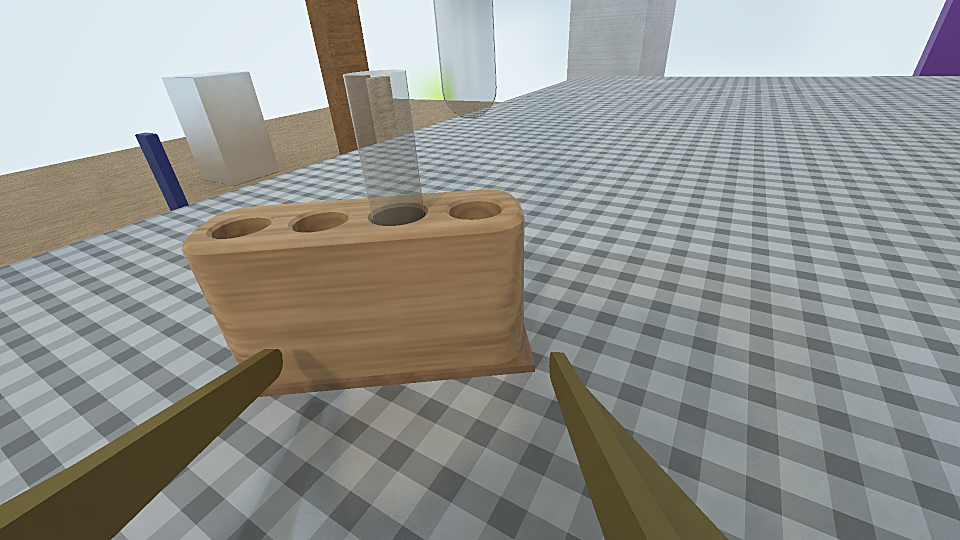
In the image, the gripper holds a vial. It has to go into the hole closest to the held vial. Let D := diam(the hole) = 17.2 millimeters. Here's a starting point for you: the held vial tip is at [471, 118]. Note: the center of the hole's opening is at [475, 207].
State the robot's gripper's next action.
Tilt the vial's upper end 3° nearer to the camera, pivoting on its tip. Shift the vial 0.6 mm to the left and 10.4 mm nearer to the camera. Then slide it straight in.
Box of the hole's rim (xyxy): [448, 198, 501, 218]
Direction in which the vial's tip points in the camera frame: [0.07, 0.89, 0.45]
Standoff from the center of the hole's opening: 25.7 mm
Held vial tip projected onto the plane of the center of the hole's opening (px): [476, 196]
